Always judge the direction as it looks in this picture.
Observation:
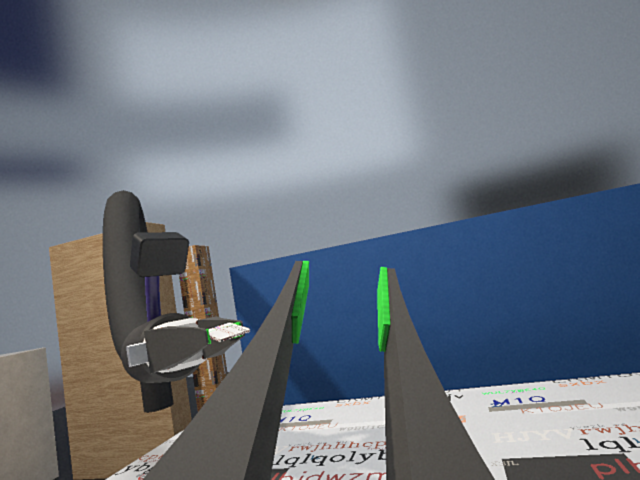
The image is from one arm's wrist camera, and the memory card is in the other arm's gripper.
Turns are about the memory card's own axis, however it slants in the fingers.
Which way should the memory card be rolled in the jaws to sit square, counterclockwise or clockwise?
clockwise
